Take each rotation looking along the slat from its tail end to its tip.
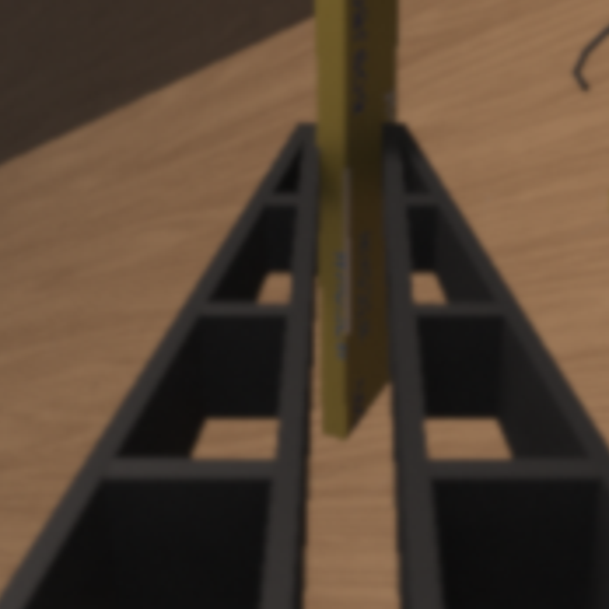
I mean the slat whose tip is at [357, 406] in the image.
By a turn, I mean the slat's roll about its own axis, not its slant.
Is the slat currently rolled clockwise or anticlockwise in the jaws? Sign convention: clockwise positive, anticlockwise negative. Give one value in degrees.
26
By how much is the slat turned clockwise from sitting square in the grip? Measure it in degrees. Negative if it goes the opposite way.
26
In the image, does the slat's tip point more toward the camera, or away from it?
away
